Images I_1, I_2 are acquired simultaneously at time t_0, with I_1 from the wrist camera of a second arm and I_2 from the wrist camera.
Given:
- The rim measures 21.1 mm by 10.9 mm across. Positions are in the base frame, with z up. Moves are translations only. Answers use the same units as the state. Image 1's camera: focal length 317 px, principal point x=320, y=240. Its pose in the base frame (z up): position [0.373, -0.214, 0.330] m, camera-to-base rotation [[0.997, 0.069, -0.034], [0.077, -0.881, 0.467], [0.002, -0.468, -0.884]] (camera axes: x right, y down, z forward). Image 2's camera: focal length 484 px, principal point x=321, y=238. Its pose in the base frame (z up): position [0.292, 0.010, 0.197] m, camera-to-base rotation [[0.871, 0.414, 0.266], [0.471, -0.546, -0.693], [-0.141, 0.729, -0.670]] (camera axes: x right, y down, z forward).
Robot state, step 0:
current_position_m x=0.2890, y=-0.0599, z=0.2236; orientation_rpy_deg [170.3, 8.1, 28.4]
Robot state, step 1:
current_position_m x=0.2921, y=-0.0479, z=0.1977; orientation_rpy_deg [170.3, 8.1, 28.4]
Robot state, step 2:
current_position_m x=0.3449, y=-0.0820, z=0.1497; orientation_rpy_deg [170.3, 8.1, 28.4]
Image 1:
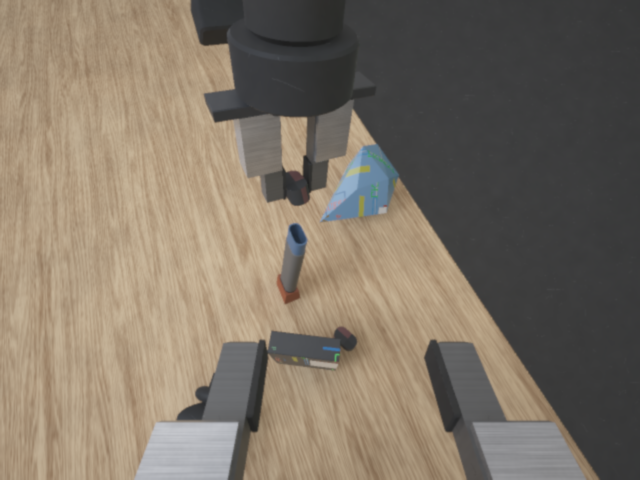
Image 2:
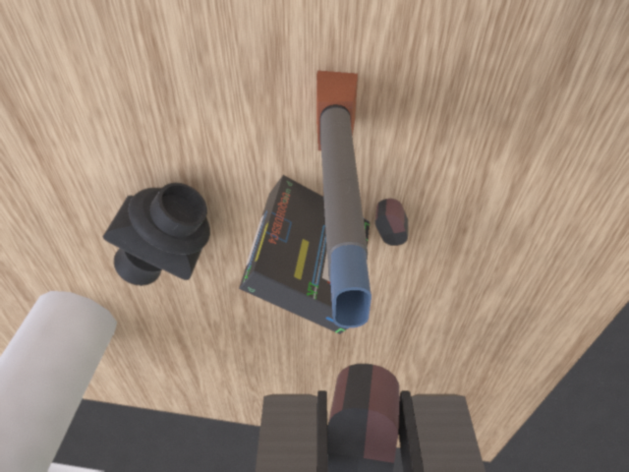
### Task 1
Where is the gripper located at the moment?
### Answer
x=0.3449, y=-0.0820, z=0.1497

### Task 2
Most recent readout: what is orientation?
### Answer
[170.3, 8.1, 28.4]

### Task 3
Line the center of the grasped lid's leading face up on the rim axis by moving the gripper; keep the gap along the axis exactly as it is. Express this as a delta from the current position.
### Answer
x=0.0050, y=-0.0097, z=0.0000

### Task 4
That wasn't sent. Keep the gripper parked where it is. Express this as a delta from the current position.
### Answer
x=0.0000, y=0.0000, z=0.0000
